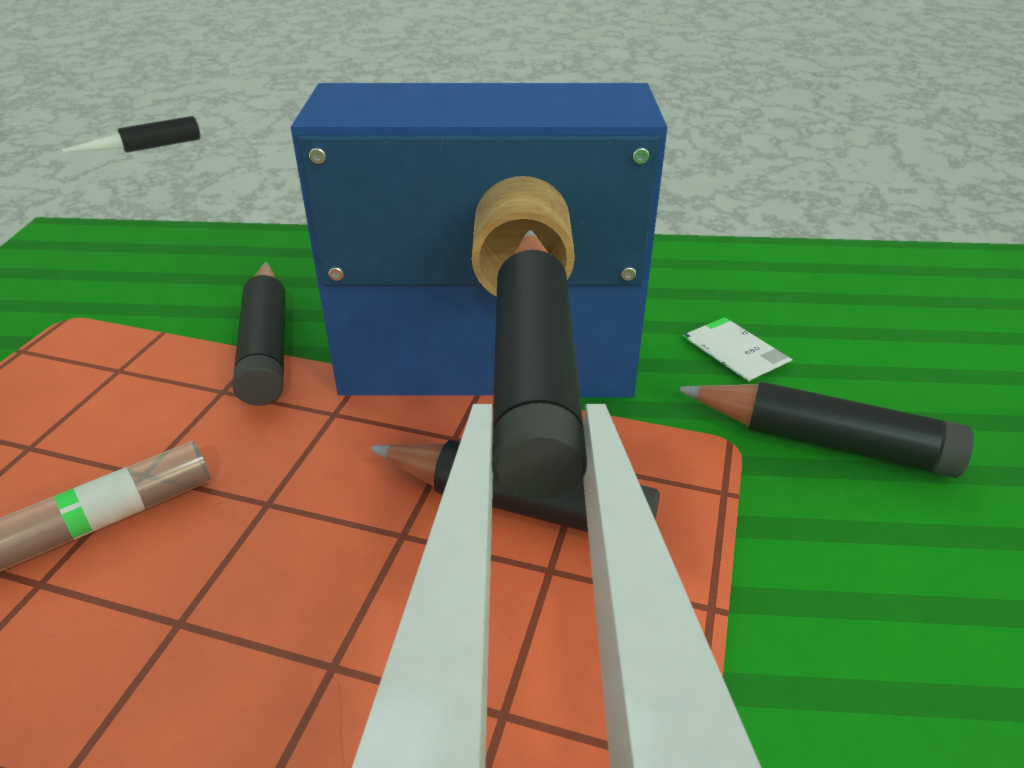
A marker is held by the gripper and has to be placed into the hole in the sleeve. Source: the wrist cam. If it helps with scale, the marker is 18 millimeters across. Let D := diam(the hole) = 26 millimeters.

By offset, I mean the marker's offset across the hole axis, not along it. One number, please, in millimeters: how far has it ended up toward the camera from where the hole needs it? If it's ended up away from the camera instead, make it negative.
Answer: +10.7 mm

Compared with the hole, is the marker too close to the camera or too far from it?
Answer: Too close

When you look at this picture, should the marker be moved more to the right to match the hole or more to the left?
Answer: left

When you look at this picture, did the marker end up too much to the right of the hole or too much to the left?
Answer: right
